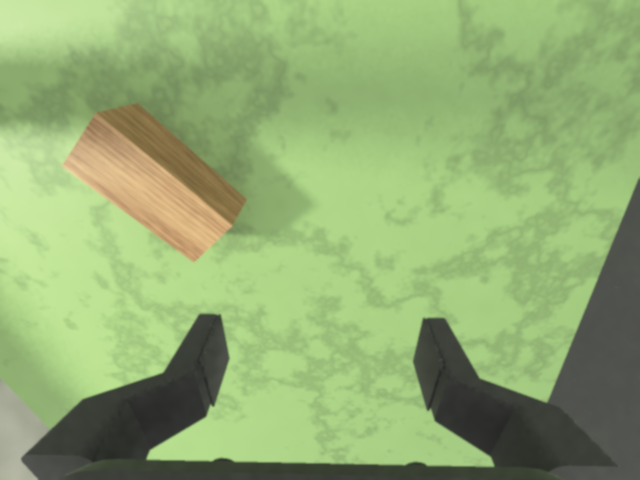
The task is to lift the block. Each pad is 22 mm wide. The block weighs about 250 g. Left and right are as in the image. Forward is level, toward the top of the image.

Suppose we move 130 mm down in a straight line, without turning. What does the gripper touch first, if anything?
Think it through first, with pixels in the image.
Path of the gripper's tip: [321, 338] to [323, 197]
Height above the table: 221 mm to 91 mm
Nothing is in the way.
Answer: Nothing
